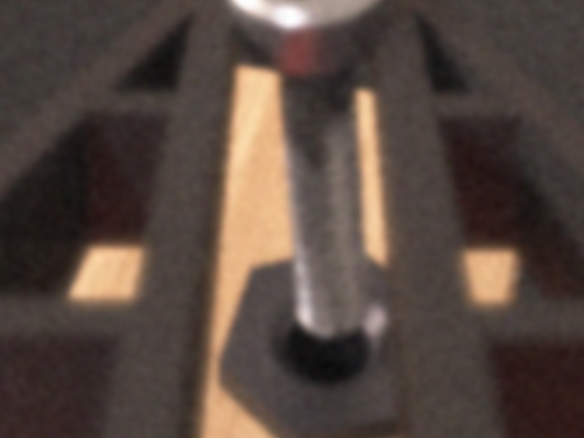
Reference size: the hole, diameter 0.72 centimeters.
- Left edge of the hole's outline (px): (285, 333)
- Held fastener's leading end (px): (333, 306)
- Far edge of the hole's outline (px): (330, 297)
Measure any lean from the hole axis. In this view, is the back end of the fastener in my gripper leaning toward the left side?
Yes
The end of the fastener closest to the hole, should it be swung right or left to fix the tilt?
It should be swung left.
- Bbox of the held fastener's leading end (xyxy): [298, 276, 369, 337]
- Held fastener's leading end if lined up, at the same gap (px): (329, 309)
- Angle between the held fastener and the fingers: 68°
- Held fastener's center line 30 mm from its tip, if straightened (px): (339, 36)
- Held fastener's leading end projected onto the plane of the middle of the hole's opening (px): (332, 332)
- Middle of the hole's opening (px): (329, 335)
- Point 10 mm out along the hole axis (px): (330, 255)
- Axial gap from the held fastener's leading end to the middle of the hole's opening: 3.3 mm
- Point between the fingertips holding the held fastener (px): (304, 25)
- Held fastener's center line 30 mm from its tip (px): (314, 37)
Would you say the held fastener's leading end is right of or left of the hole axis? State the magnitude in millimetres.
Right, 0.3 mm
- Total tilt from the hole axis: 3°
